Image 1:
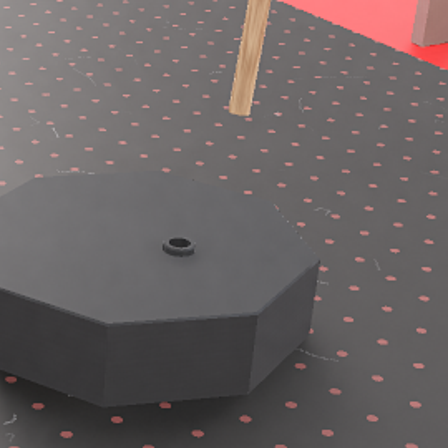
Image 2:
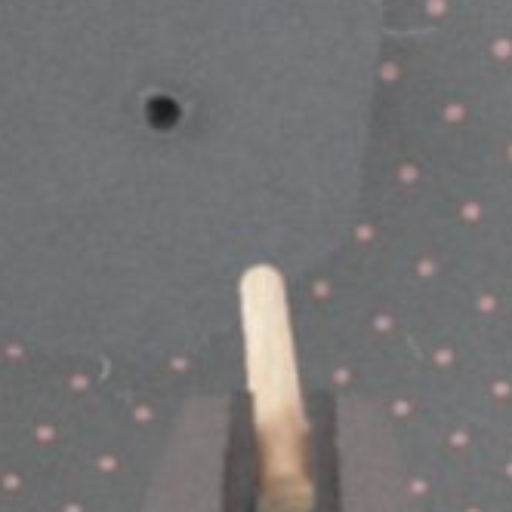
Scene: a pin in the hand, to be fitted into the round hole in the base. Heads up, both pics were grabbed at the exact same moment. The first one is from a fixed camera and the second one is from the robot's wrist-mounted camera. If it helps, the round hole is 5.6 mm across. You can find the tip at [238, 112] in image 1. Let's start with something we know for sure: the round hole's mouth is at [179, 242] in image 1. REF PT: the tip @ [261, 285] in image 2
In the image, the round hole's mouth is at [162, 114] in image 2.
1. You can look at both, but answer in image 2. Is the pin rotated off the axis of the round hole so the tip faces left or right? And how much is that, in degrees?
left, 2°

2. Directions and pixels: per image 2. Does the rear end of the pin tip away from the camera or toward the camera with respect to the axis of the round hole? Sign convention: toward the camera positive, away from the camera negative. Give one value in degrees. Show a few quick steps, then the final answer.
If it were straight, the pin would be seen about 29° from end-on
It's seen about 22° from end-on
Its rear end leans 29 - 22 = 7° toward the camera, so its tip points away from the camera
So: 7

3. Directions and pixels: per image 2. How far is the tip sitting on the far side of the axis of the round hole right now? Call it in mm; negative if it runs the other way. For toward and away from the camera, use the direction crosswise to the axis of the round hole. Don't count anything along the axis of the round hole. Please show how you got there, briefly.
Image 2: tip at [261, 285], round hole at [162, 114]
Image 1: tip at [238, 112], round hole at [179, 242]
Let g be the gap along the axis, d the offset away from image 2's camera, and s the offset to the right in image 2
s ≈ 15.1 mm
In image 2 it looks 18.8 mm out along the axis: 0.38 g + 0.92 d - 0.1 s = 18.8
In image 1 it looks 30.4 mm out along the axis: 0.91 g - 0.38 d - 0.19 s = 30.4
Solving: g = 39.0 mm, d = 5.9 mm
So: 5.9

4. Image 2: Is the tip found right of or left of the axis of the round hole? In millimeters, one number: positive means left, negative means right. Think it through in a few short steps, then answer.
Tip at [261, 285], round hole at [162, 114]
Gap along the axis ≈ 39.2 mm
Pushed straight in, it lands at [260, 158]
Its miss has a component of 101.5 px right
Scale that way ≈ 6.72 px/mm
Offset = 101.5 / 6.72 = 15.1 mm
So: -15.1
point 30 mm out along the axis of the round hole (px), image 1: [189, 129]
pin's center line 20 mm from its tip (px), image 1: [255, 23]
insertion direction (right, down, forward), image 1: [-0.03, 0.85, 0.53]
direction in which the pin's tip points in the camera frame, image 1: [-0.12, 0.89, 0.45]
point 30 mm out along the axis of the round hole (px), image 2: [147, 200]
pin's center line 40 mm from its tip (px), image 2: [280, 442]
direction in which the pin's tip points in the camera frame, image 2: [-0.06, -0.33, 0.94]
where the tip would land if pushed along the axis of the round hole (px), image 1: [222, 267]

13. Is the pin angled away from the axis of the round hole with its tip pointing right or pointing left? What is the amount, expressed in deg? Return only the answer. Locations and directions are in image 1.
left, 5°

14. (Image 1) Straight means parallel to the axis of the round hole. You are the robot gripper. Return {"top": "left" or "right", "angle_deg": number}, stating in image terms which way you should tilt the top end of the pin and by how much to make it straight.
{"top": "left", "angle_deg": 5}

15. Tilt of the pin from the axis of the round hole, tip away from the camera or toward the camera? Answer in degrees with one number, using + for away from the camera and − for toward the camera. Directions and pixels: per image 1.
-6

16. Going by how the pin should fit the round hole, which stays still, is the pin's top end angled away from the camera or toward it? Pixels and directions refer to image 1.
The top end is angled 6 degrees away from the camera.
